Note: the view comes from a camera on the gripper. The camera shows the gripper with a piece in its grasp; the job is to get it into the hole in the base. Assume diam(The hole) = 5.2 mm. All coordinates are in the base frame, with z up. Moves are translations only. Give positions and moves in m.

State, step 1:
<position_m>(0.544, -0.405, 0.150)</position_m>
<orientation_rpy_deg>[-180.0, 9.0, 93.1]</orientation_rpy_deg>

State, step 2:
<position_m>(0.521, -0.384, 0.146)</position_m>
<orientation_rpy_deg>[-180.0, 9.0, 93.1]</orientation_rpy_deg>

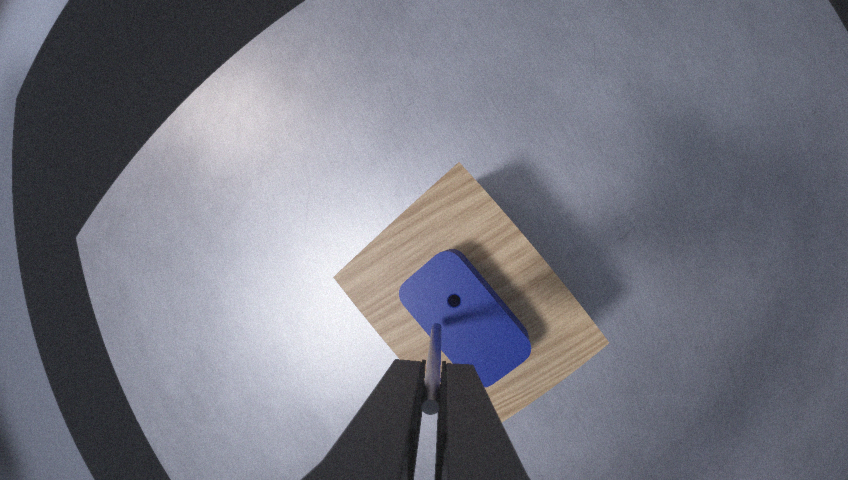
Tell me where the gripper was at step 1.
(0.544, -0.405, 0.150)
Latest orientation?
[-180.0, 9.0, 93.1]
